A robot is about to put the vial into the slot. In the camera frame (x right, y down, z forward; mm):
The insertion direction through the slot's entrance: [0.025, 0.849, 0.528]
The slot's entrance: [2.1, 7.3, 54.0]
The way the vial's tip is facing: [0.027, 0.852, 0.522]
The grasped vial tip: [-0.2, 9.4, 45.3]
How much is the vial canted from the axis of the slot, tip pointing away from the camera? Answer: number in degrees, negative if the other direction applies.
0

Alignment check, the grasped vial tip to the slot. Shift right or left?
Right

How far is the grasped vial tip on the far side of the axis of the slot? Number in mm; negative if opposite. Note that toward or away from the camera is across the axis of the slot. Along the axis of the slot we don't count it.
-8.5

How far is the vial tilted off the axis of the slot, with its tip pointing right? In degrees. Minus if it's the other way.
0
